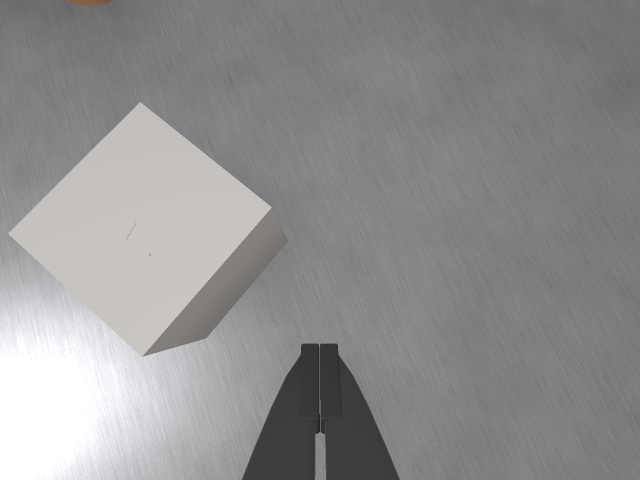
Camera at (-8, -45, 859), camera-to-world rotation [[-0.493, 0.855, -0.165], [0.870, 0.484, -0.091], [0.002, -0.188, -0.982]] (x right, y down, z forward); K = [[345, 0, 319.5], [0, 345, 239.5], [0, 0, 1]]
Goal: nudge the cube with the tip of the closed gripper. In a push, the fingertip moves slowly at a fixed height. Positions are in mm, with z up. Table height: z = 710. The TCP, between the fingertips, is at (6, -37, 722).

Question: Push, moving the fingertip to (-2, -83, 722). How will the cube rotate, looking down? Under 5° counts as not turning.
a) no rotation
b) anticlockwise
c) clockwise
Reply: a

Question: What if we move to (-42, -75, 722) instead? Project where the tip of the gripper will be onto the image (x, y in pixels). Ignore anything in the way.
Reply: (295, 196)

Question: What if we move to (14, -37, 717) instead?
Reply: (309, 366)

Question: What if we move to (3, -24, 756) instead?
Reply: (364, 376)

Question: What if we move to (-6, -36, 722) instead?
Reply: (337, 321)

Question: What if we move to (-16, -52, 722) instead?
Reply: (314, 279)
